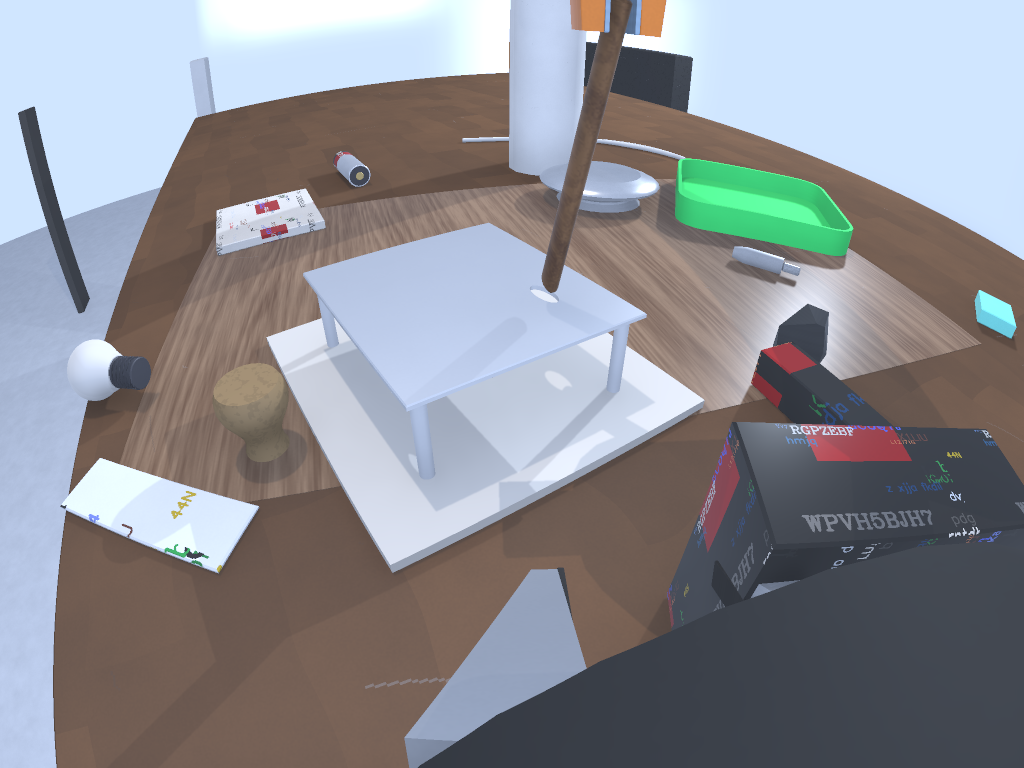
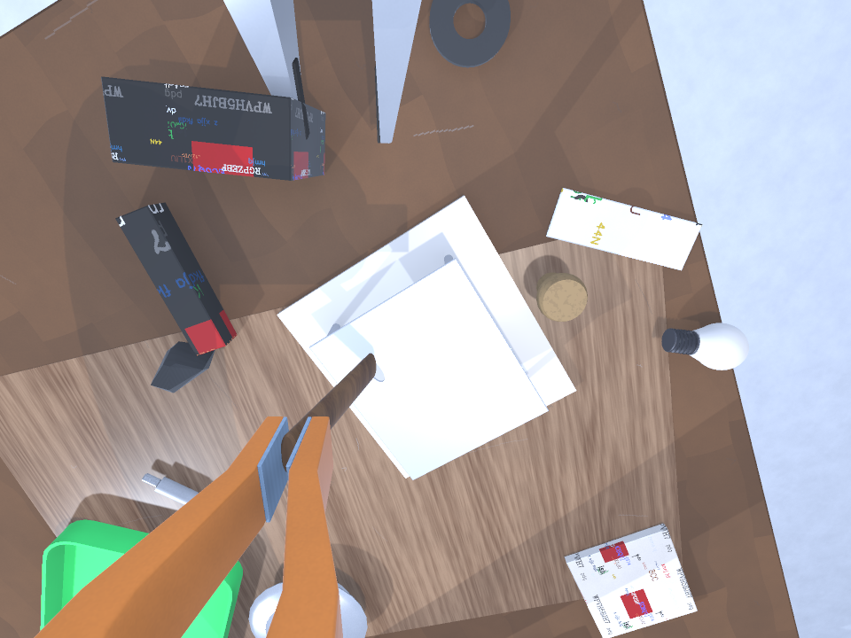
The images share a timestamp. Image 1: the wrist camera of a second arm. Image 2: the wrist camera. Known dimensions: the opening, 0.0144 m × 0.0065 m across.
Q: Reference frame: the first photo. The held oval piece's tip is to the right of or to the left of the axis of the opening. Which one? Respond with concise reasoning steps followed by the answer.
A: Tip at [549, 282], opening at [544, 293]
Gap along the axis ≈ 8.3 mm
Pushed straight in, it lands at [548, 304]
Its miss has a component of 4.9 px right
Scale that way ≈ 2.95 px/mm
Offset = 4.9 / 2.95 = 1.7 mm
Answer: right

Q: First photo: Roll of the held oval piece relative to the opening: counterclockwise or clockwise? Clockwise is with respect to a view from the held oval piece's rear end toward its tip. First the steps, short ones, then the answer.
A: Across its tip, its midline runs from [543, 281] to [555, 282]
Matched to the opening, that would run from [544, 283] to [554, 280]
So it's rolled about 32° clockwise
Answer: clockwise

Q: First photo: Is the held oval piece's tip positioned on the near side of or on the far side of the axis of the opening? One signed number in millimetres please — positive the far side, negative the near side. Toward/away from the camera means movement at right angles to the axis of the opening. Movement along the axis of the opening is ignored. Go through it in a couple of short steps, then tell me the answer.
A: The first photo: tip at [549, 282], opening at [544, 293]
The second photo: tip at [371, 365], opening at [375, 371]
Let g be the gap along the axis, d the offset away from the first photo's camera, and s the offset to the right in the first photo
s ≈ 1.7 mm
In the first photo it looks 3.9 mm out along the axis: 0.88 g + 0.47 d = 3.9
In the second photo it looks -2.3 mm out along the axis: 0.46 g + 0.88 d + 0.12 s = -2.3
Solving: g = 8.3 mm, d = -7.2 mm
Answer: -7.2

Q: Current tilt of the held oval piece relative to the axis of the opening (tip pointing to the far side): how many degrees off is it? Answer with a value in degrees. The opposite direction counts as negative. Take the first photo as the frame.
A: 8
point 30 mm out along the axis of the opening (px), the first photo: [547, 211]
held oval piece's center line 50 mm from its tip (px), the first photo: [585, 141]
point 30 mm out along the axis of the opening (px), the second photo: [368, 401]
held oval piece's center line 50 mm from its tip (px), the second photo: [337, 402]
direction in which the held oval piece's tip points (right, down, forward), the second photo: [0.15, -0.19, 0.97]
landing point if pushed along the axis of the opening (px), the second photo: [373, 358]

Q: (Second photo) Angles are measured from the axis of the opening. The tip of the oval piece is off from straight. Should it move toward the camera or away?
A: toward

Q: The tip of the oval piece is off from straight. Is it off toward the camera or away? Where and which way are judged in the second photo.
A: away

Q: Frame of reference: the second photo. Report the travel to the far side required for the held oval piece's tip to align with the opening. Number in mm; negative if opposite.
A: 6.8

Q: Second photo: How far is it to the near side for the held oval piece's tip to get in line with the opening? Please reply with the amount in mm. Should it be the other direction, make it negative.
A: -6.8
